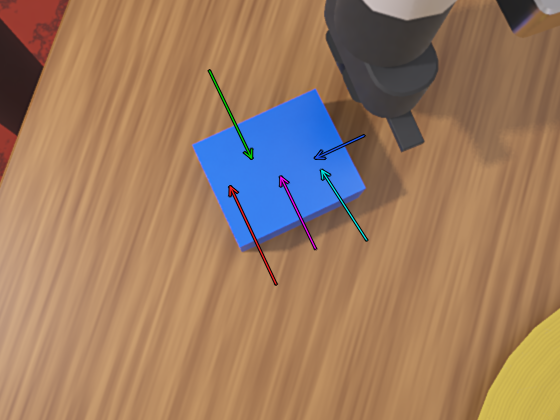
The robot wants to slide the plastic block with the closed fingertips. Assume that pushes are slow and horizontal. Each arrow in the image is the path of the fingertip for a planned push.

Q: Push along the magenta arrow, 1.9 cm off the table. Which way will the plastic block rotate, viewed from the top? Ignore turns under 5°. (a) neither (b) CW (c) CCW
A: a
